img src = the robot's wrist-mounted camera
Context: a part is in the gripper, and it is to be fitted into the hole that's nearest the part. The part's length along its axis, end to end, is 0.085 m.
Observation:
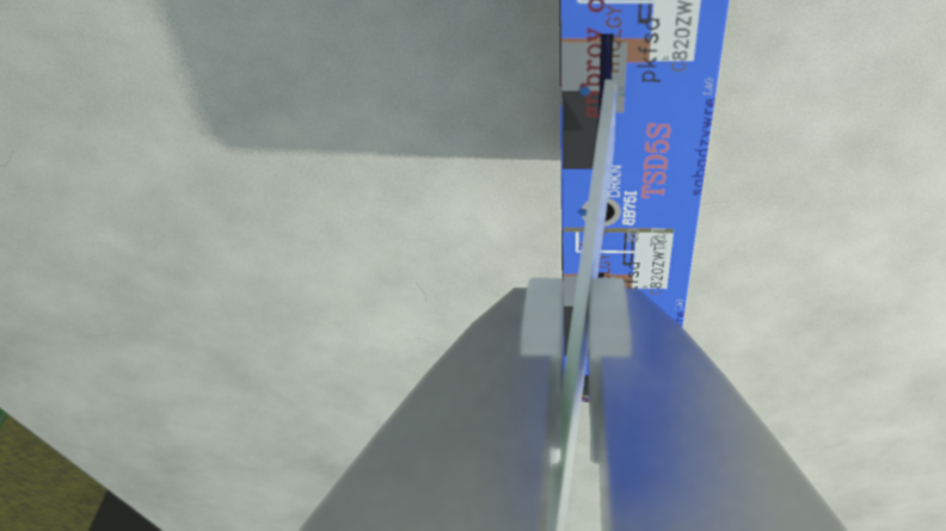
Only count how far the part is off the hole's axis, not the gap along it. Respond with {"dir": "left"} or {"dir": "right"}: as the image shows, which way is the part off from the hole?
{"dir": "right"}
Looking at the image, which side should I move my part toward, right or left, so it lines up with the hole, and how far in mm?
Left, 0.8 mm
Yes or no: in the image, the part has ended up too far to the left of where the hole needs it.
No
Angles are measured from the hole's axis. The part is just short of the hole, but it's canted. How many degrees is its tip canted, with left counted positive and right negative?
-9°
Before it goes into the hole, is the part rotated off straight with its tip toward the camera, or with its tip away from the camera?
It's rotated with its tip toward the camera.
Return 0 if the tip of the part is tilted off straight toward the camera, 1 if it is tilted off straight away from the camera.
0
